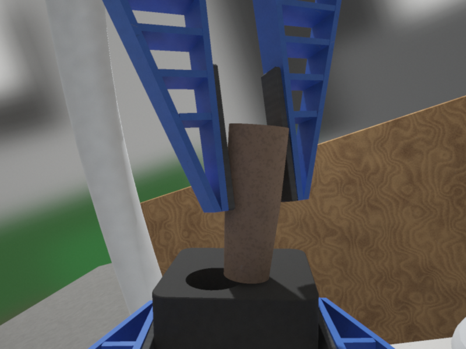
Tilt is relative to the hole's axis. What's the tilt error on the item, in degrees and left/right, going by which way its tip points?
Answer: 5° left
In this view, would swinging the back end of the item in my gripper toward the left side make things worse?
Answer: No
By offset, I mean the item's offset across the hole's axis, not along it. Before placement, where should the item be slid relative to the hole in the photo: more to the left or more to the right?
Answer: It should be slid more to the left.
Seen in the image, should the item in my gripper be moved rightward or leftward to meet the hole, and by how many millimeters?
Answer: Leftward, 7.5 mm
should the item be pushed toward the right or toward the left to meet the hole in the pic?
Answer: toward the left
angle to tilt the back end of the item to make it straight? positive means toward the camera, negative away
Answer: +2°
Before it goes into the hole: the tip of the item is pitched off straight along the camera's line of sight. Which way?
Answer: Toward the lens
